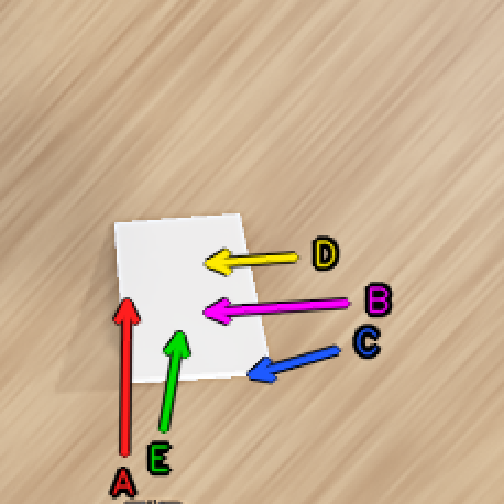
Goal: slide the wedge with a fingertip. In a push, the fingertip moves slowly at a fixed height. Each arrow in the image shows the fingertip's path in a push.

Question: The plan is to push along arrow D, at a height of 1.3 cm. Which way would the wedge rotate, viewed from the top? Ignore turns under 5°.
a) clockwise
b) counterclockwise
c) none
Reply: b
